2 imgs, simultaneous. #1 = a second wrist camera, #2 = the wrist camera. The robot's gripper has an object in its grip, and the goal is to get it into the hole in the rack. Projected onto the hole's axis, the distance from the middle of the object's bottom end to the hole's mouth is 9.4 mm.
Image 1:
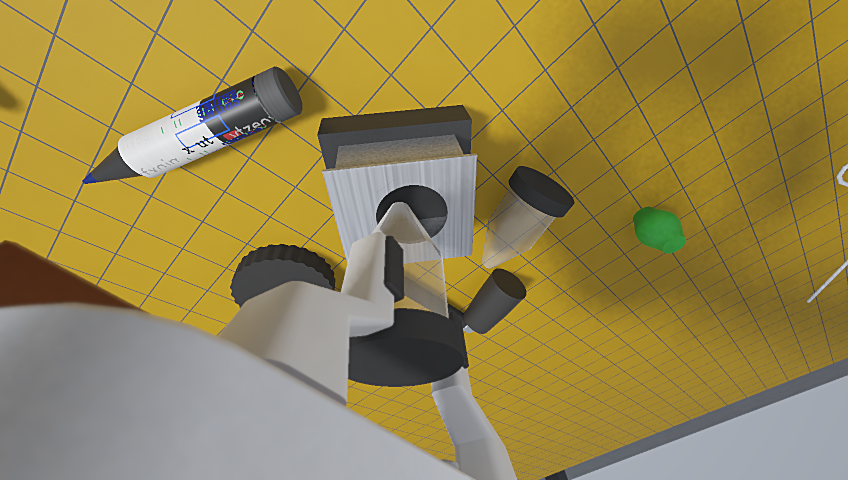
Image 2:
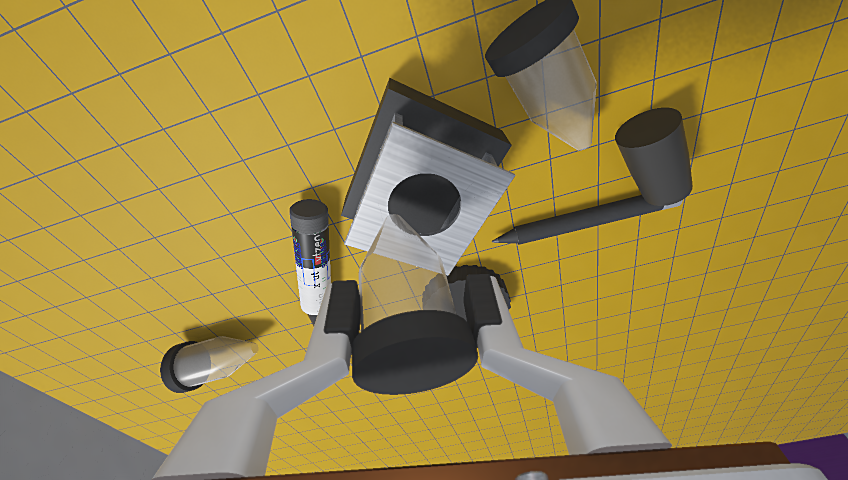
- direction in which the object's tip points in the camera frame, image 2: [-0.17, -0.71, 0.68]

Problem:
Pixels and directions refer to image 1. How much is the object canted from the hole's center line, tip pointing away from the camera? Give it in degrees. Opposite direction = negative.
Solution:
-9

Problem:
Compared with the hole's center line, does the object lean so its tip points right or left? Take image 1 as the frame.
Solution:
right

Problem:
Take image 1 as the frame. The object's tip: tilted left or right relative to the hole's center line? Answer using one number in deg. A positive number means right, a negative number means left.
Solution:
5
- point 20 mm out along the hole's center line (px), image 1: [418, 251]
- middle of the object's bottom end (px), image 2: [393, 221]
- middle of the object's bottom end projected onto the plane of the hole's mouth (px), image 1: [398, 193]
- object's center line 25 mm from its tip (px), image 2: [402, 277]
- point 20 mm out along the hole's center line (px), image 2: [428, 239]
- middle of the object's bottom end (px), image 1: [399, 208]
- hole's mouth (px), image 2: [424, 206]
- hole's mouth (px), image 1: [412, 216]
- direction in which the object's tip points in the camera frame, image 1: [-0.04, -0.76, 0.65]
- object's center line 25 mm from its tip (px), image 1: [399, 269]

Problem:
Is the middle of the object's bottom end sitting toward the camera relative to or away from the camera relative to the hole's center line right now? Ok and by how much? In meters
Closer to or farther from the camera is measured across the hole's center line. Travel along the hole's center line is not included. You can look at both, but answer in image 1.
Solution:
toward, 0.0108 m

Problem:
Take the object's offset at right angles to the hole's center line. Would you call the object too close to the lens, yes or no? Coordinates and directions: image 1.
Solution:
Yes

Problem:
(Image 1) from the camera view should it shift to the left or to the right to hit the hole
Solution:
to the right

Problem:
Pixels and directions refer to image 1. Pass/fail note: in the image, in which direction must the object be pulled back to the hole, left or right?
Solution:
Right
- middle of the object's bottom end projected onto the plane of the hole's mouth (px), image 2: [393, 206]
